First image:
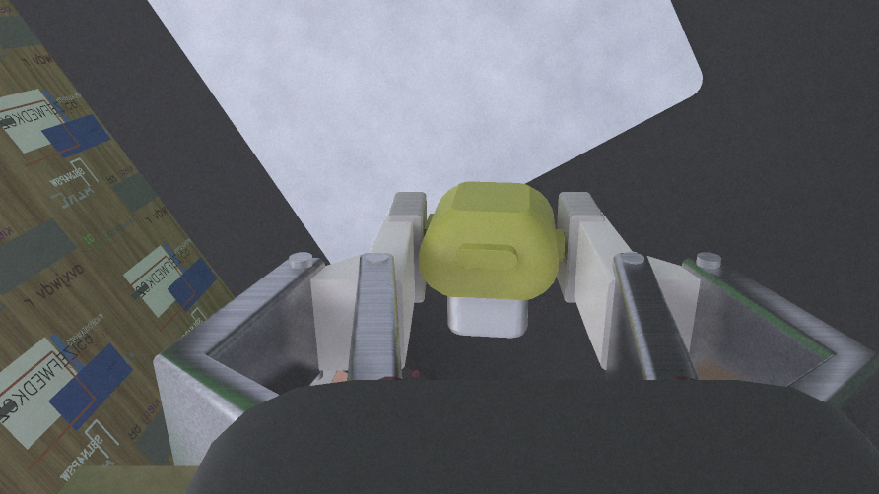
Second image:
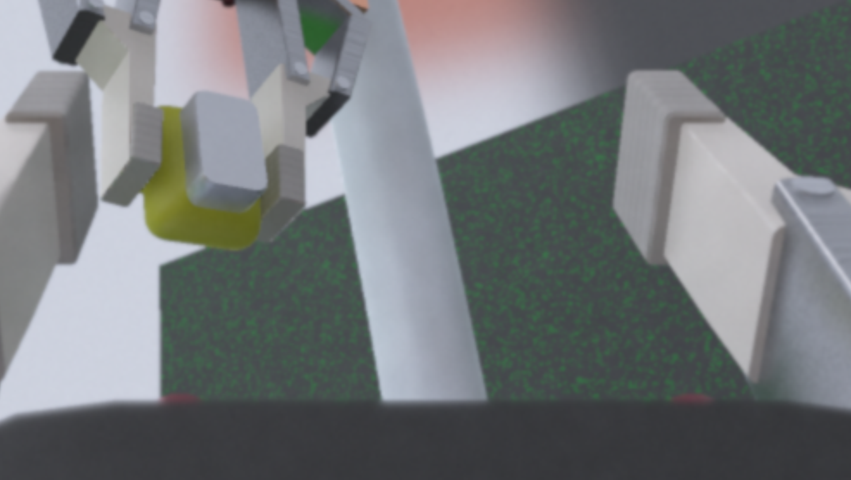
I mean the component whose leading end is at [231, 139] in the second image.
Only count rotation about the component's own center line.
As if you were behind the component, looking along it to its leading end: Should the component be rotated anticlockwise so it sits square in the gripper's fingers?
yes

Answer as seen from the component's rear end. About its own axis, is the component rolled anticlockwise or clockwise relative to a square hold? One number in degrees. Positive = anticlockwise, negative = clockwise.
-6
